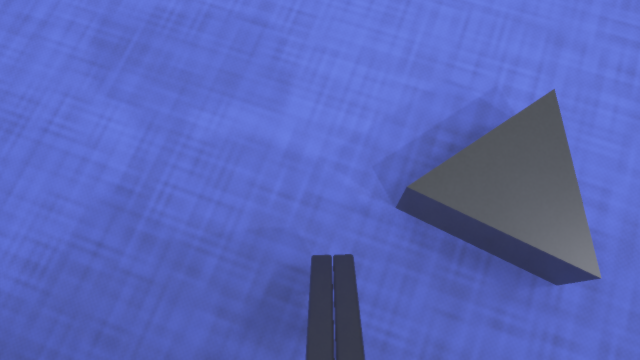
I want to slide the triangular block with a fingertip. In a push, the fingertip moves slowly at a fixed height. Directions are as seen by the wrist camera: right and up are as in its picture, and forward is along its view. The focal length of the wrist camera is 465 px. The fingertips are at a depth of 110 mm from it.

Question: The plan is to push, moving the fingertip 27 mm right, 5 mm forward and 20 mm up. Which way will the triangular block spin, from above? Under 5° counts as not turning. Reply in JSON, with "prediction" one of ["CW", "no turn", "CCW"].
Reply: {"prediction": "CW"}

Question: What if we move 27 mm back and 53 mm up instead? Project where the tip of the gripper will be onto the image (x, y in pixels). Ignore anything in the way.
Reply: (337, 17)

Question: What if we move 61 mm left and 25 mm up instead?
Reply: (76, 176)
